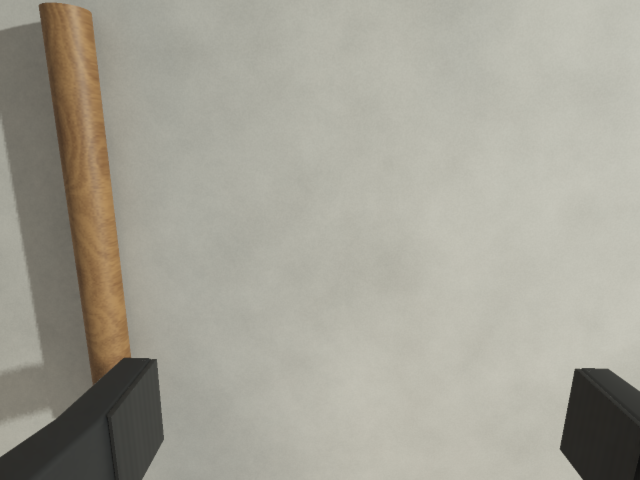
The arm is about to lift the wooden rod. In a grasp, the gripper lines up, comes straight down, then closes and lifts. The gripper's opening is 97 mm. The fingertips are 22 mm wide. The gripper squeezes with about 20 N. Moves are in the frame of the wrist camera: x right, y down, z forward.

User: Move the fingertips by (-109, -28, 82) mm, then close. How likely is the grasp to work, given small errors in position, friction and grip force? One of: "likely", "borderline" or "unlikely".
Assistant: likely

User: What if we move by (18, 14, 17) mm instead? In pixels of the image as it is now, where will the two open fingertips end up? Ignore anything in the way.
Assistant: (248, 423) and (594, 432)

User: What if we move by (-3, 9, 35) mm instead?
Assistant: (192, 386) and (490, 393)
